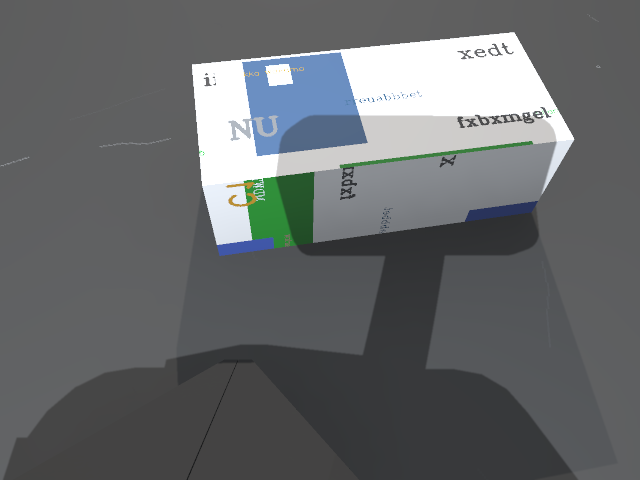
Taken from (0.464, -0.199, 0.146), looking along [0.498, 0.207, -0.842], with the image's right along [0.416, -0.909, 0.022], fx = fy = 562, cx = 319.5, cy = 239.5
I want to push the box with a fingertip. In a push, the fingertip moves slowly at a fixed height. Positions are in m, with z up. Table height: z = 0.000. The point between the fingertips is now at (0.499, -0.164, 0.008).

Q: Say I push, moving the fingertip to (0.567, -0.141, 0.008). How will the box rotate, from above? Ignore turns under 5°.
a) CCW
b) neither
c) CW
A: c

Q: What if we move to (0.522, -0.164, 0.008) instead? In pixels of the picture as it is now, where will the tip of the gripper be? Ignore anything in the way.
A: (281, 306)

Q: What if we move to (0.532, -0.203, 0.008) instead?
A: (428, 333)

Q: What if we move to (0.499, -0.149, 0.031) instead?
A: (169, 321)

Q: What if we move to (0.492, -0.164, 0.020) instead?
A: (219, 393)
